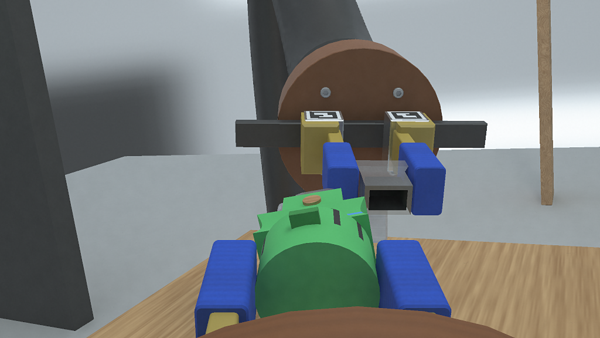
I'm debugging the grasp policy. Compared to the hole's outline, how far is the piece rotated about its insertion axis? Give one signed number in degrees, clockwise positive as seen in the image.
-11.7°
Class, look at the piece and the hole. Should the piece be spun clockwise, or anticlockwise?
clockwise
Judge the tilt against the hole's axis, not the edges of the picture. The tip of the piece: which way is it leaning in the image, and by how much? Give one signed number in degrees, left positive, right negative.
-2.6°
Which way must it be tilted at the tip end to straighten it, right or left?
left
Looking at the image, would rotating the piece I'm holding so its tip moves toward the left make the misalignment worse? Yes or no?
No
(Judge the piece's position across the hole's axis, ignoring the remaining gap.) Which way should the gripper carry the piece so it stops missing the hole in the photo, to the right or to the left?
It should carry it to the right.
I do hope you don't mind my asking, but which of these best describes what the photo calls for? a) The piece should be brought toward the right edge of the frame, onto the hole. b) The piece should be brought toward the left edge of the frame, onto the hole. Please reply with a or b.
a
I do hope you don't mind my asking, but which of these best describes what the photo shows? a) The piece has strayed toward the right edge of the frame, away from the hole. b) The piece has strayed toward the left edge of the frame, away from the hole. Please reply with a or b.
b
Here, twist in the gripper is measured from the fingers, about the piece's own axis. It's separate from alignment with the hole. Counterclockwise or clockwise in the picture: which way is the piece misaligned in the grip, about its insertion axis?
counterclockwise
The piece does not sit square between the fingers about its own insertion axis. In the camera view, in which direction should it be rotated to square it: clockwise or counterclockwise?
Clockwise
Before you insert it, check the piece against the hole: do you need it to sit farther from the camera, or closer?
Farther
